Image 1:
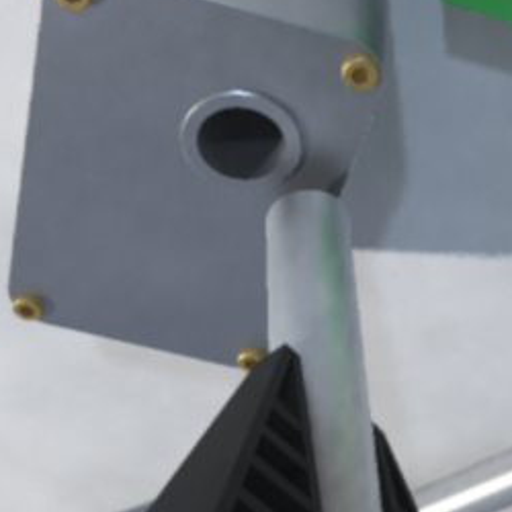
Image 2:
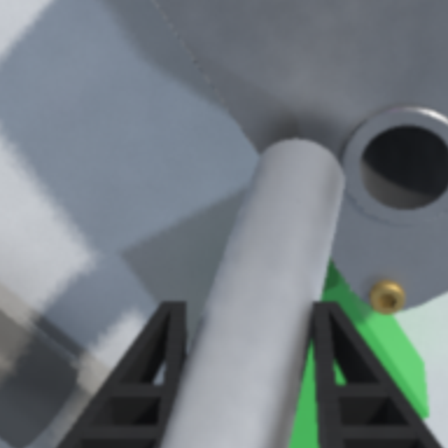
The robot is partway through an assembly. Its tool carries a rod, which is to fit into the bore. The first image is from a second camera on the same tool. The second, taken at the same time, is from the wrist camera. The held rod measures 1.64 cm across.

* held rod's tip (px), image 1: x=307, y=221
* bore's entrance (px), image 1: x=241, y=144
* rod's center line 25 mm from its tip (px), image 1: x=313, y=314
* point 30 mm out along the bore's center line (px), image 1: x=220, y=247
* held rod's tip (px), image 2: x=299, y=179
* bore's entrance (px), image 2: x=406, y=168
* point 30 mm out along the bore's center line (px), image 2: x=415, y=251
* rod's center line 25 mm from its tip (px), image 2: x=277, y=256
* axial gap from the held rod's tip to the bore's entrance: 5.3 mm
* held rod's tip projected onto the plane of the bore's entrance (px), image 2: x=300, y=166
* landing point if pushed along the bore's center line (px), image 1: x=309, y=204
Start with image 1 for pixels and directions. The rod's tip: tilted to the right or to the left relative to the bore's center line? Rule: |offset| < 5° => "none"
left
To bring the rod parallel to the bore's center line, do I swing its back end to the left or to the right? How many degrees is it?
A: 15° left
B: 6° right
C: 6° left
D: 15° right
C
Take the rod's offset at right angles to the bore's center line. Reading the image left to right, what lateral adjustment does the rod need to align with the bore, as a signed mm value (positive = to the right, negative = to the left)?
-15.0 mm
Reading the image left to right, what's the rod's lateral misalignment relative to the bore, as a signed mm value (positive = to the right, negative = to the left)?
+15.0 mm
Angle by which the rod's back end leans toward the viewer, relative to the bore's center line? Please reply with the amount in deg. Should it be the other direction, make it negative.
-1
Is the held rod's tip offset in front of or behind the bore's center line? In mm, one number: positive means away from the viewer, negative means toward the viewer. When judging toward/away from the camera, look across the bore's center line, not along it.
12.4
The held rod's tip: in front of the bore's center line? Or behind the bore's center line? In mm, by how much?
behind, 12.4 mm
